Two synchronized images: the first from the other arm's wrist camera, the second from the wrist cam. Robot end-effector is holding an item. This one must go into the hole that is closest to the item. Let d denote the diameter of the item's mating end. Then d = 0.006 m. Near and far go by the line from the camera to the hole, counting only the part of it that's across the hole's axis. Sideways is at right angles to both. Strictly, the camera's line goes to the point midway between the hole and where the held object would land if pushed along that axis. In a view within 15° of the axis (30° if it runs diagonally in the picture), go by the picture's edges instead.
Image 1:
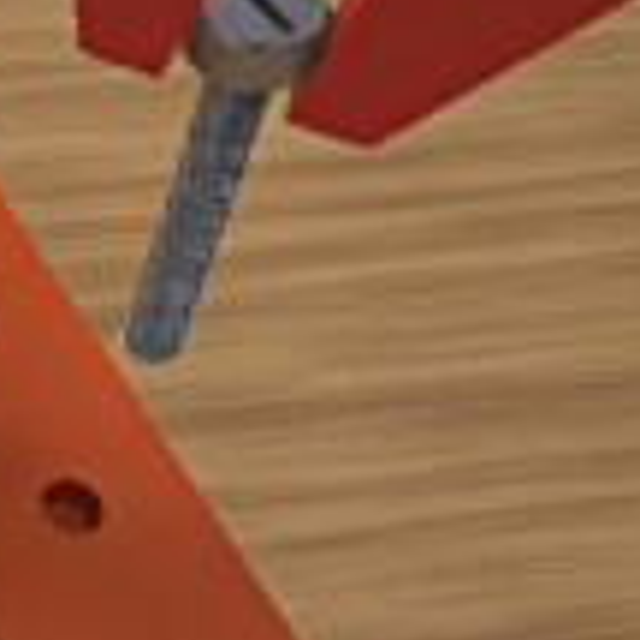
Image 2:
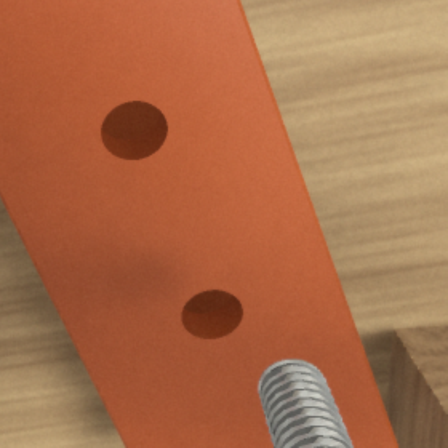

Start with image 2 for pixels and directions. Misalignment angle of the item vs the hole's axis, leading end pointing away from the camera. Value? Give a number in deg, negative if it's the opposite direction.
10
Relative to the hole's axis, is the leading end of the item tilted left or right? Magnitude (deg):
3° right
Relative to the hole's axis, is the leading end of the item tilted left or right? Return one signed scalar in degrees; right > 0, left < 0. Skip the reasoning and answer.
3
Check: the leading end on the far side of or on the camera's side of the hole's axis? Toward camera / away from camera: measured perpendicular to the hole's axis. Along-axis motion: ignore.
camera's side
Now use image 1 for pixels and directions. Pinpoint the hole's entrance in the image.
(72, 506)
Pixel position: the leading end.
(150, 343)
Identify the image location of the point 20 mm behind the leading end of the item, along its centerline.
(200, 194)
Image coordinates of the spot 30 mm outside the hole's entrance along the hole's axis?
(186, 340)
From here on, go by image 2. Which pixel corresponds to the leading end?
(291, 385)
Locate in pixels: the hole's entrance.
(212, 314)
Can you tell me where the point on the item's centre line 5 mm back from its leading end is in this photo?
(303, 420)
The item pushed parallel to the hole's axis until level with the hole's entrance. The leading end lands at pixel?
(236, 259)
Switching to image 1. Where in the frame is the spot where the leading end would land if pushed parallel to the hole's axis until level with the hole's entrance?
(81, 448)
